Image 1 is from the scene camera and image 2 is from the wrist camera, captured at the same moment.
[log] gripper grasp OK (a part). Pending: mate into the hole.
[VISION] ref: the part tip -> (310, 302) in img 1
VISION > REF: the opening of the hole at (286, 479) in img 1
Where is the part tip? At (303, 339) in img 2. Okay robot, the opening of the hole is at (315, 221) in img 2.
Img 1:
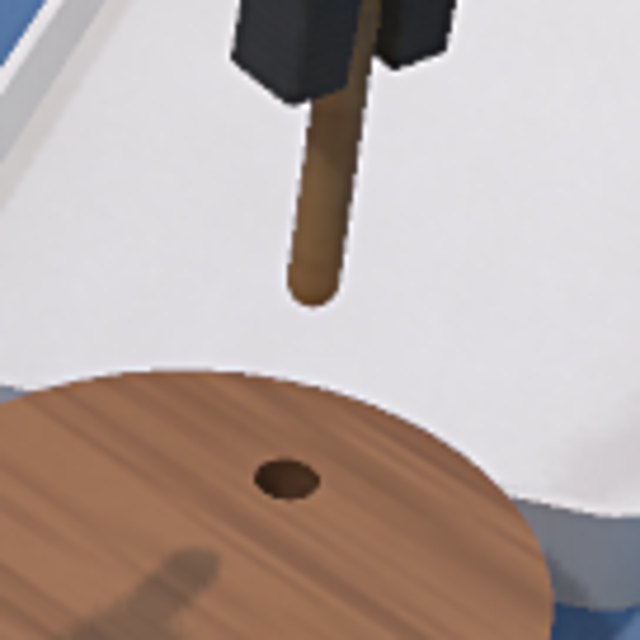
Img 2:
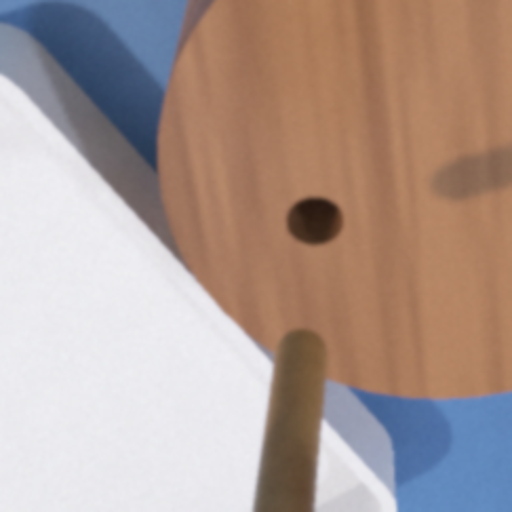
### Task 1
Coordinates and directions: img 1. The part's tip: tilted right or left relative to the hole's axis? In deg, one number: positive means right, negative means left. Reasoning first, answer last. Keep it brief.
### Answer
Tip at (310, 302)
30 mm back along its center line: (339, 96)
If it were straight, that would be at (328, 100)
The difference has a component of 10.7 px right
At about 8.17 px/mm, that's 10.7 / 8.17 = 1.3 mm
Its rear end leans asin(1.3 / 30) = 2° that way, so its tip points left
=> -2

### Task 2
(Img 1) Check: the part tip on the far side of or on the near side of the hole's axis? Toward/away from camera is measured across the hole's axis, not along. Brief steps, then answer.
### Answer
Img 1: tip at (310, 302), hole at (286, 479)
Img 2: tip at (303, 339), hole at (315, 221)
Let g be the gap along the axis, d the offset away from img 1's camera, and s the offset to the right in img 1
s ≈ 1.0 mm
In img 1 it looks 22.1 mm out along the axis: 0.8 g + 0.6 d = 22.1
In img 2 it looks -1.4 mm across the axis (right is positive): -0.67 d - 0.74 s = -1.4
Solving: g = 26.9 mm, d = 1.0 mm
=> far side

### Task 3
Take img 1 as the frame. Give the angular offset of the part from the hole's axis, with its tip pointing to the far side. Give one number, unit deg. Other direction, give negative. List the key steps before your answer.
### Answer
If it were straight, the part would be seen about 55° from end-on
It's seen about 58° from end-on
Its rear end leans 58 - 55 = 3° to the far side, so its tip points to the near side
=> -3
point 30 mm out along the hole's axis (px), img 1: (303, 286)
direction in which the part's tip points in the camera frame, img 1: [-0.13, 0.90, 0.42]
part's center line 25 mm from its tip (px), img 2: (286, 484)
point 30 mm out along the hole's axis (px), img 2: (313, 354)
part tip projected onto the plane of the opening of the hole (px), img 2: (305, 221)
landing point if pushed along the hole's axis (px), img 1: (294, 475)
